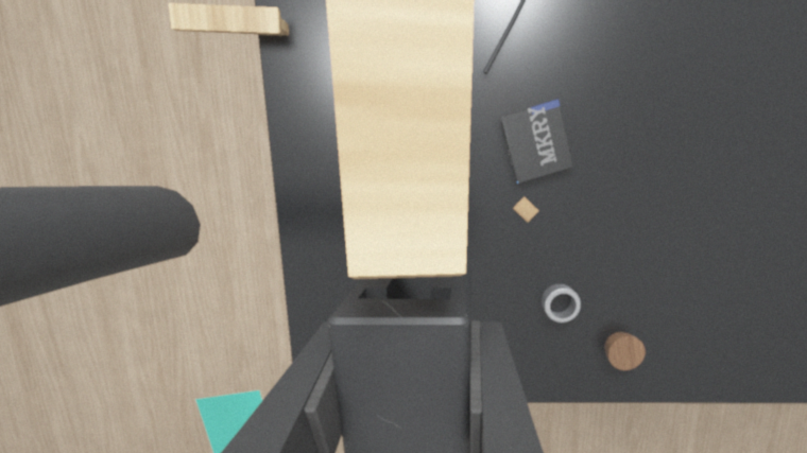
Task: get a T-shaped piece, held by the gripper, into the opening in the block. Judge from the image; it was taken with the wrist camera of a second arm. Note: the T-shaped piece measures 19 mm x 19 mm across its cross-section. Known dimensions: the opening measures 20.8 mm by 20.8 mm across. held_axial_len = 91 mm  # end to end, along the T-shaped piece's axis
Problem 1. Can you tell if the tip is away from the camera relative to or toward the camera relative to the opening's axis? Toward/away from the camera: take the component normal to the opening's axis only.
toward

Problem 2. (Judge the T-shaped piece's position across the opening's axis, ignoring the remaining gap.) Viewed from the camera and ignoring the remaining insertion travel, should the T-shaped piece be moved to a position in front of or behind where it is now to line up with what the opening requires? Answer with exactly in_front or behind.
behind

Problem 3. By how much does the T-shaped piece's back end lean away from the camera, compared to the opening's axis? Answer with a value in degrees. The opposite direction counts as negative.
-2.6

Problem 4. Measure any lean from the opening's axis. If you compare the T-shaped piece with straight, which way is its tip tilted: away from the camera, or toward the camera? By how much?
Away from the camera, 2.6 degrees

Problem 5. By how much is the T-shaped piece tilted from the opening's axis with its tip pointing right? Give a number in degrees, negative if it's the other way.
-1.5

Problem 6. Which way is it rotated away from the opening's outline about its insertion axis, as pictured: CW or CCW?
CCW

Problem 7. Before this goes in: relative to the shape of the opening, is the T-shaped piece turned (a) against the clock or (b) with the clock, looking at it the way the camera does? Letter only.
a

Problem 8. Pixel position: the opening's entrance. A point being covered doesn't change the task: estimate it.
(410,283)

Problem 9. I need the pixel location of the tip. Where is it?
(408,260)

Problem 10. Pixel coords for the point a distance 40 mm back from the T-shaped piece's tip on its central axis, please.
(402,12)

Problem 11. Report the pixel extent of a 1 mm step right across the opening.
4.0

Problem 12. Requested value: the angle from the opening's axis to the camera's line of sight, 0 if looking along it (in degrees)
70.5°

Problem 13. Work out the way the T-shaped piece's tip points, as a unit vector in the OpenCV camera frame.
[-0.03, 0.94, 0.34]

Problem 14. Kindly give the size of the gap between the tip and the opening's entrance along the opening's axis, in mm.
11.8 mm

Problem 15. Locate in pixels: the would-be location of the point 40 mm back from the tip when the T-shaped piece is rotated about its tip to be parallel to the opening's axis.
(395,16)

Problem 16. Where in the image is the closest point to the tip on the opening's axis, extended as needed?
(408,237)

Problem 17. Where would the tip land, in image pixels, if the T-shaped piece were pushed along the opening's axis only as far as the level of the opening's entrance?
(411,317)

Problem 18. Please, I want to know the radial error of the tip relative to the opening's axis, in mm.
20.5 mm
